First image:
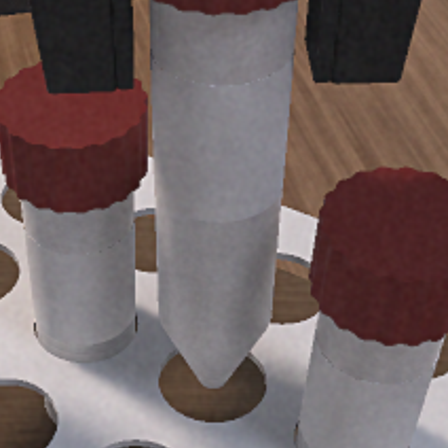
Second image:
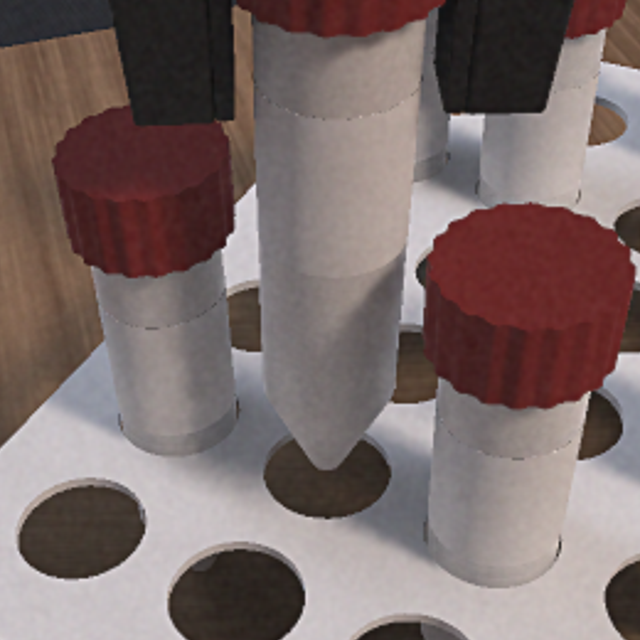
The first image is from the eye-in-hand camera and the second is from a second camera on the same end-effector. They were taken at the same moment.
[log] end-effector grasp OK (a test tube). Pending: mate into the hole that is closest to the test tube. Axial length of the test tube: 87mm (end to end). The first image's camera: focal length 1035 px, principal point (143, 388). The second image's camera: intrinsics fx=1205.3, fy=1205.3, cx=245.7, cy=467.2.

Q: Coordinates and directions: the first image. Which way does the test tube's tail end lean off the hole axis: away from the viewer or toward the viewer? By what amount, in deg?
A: Away, 1°
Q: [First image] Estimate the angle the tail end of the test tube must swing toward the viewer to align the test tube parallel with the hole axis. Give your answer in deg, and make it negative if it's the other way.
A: +1
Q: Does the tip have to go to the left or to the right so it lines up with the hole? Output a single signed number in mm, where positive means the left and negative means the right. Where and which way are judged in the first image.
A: +0.1
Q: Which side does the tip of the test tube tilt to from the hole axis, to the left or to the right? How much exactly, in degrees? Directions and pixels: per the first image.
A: Right, 2°
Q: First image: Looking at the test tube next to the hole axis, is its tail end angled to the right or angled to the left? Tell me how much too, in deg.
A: Left, 2°
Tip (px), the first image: (213, 378)
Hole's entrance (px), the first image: (212, 379)
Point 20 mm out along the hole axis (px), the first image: (218, 299)
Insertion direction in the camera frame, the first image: [0.00, 0.64, 0.77]
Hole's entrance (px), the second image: (326, 469)
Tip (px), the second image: (326, 458)
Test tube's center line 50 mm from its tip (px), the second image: (334, 179)
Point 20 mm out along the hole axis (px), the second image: (325, 372)
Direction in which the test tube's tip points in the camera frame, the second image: [0.03, 0.66, 0.75]
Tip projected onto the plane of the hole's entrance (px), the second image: (326, 464)
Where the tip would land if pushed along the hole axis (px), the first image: (212, 383)
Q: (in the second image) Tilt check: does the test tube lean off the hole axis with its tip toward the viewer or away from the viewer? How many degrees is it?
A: Away, 1°
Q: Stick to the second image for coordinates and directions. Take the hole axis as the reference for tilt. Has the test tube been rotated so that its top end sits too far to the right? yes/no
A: yes
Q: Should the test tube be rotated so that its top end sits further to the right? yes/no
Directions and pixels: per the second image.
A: no
